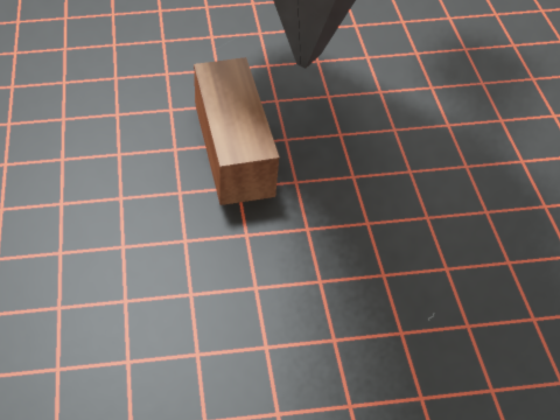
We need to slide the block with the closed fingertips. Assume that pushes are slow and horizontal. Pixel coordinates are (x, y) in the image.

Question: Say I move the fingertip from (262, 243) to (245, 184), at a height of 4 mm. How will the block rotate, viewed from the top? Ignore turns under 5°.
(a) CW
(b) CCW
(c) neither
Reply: c
